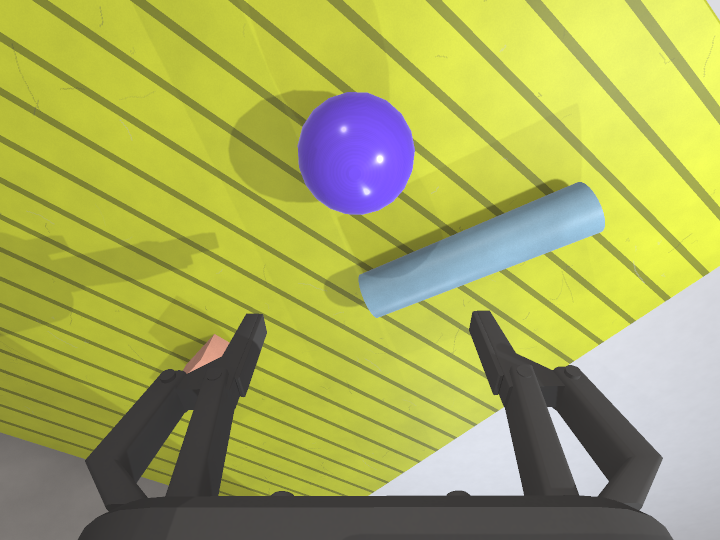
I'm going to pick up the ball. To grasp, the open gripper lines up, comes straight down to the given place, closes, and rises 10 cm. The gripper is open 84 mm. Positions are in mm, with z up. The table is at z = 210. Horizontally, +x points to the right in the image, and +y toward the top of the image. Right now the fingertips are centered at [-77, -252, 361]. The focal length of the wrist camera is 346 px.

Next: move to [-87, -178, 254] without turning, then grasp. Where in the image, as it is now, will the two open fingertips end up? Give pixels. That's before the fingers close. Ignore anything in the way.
[275, 93] and [426, 89]

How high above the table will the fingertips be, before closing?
44 mm

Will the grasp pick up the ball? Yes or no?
No
